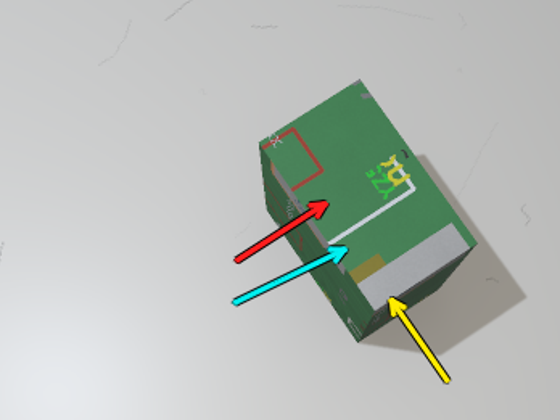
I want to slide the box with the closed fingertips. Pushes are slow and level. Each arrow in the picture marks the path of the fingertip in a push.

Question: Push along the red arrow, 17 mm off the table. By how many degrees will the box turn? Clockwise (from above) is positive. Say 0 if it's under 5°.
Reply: 22
